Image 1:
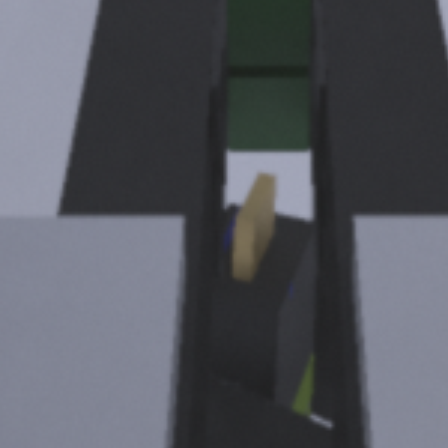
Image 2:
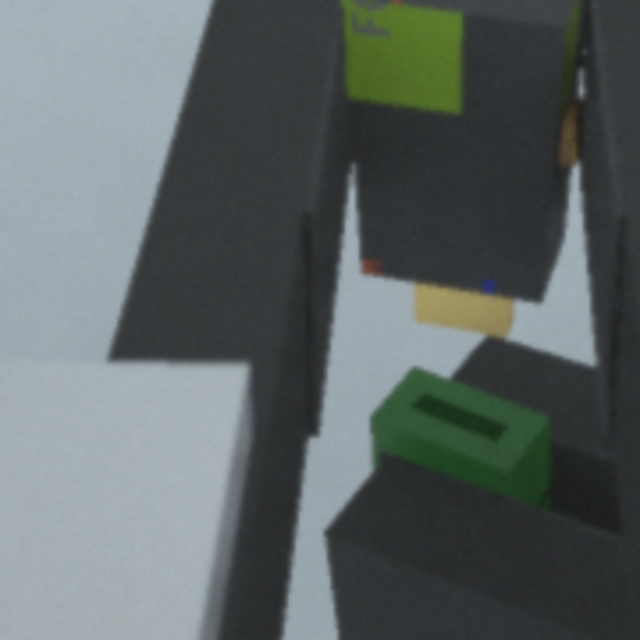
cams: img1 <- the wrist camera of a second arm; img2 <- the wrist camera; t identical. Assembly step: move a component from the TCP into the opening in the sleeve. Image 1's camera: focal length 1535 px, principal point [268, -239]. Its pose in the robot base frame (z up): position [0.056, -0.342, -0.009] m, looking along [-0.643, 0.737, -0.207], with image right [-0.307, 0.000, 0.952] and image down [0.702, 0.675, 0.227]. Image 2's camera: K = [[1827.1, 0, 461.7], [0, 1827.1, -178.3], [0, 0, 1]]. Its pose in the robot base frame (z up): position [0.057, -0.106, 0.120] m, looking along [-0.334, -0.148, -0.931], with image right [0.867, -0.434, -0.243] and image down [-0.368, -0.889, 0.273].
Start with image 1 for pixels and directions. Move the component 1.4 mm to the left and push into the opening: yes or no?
No. That move goes the wrong way. Swing the component's back end 3.3 degrees to the right, pivoting on its tip. Roll it 15.6 degrees clockwise, as seen from its back end. Shift the component 1.4 mm to the right. Then guide it straight in.

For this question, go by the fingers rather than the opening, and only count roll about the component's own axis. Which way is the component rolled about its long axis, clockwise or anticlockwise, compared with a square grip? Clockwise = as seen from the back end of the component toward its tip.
Clockwise

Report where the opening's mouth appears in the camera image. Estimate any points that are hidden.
[268, 111]

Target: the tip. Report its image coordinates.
[256, 195]

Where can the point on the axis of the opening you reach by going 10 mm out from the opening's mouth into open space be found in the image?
[268, 187]

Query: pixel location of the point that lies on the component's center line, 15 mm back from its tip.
[249, 303]

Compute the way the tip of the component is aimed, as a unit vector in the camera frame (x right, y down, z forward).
[0.06, -0.95, -0.32]

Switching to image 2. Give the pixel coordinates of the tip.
[463, 323]

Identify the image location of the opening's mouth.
[459, 416]

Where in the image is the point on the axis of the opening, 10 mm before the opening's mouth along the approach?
[457, 339]

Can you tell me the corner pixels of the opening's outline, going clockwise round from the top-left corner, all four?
[423, 392], [508, 426], [496, 442], [410, 407]

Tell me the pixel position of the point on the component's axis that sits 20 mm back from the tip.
[466, 152]

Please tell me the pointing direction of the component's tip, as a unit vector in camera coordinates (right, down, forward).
[-0.01, 0.93, 0.38]

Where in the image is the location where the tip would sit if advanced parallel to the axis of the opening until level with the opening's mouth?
[465, 408]

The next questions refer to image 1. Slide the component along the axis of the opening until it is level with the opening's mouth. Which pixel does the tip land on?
[256, 111]
